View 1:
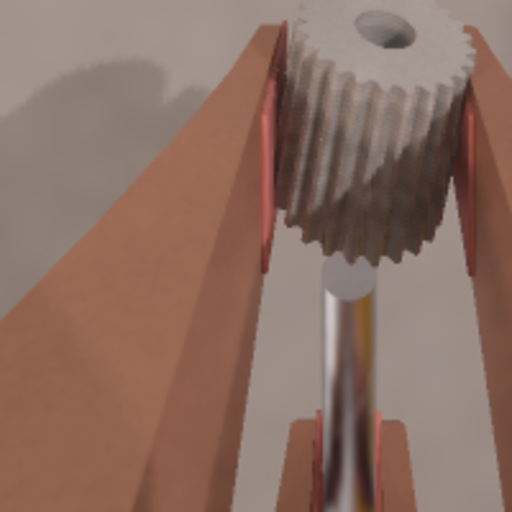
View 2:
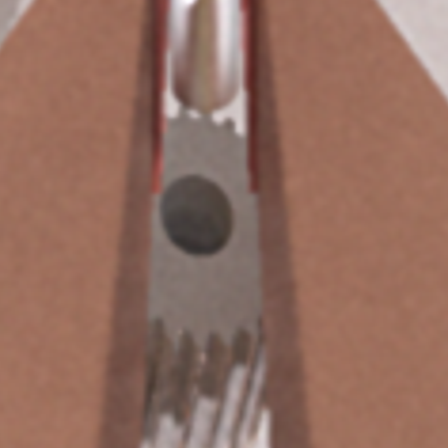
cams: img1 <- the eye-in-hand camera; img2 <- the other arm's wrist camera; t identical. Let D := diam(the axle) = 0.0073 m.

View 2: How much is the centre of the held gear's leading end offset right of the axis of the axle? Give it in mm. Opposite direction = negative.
-0.8
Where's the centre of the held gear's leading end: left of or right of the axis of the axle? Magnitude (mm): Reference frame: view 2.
0.8 mm left
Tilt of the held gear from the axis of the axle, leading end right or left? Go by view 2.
Right
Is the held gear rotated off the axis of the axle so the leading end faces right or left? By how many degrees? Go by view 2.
11° right
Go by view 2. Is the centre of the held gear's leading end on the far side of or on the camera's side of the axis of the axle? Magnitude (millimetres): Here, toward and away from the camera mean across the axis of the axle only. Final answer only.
2.1 mm to the camera's side
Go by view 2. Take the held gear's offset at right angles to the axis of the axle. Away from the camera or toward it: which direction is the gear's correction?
Away from the camera.
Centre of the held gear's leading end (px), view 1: (355, 182)
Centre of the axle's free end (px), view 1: (349, 272)
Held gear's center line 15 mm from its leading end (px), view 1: (377, 67)
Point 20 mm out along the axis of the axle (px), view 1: (349, 123)
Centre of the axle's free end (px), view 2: (205, 78)
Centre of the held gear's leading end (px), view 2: (197, 214)
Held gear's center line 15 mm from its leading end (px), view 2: (170, 329)
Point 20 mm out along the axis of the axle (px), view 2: (205, 238)
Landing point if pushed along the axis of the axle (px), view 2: (196, 98)
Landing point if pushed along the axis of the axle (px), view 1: (355, 288)
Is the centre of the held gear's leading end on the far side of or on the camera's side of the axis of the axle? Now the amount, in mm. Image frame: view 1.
2.1 mm to the camera's side
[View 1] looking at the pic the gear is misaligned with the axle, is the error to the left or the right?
to the right
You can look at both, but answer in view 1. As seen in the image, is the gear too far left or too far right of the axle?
Too far right
